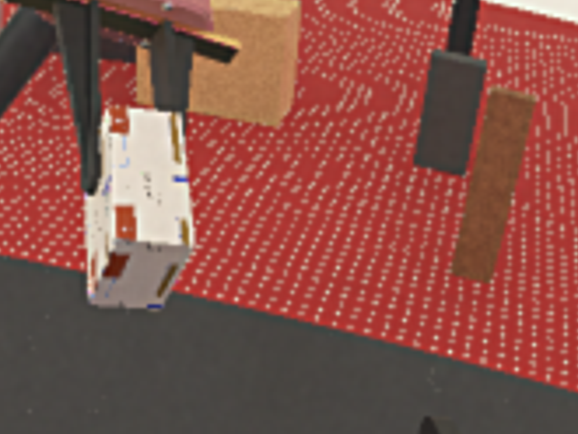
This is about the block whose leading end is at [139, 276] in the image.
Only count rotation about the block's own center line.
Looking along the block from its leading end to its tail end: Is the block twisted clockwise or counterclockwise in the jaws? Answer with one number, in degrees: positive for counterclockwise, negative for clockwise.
+9.2
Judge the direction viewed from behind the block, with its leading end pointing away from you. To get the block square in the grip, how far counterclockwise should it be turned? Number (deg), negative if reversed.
+9.2
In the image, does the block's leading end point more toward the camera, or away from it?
Toward
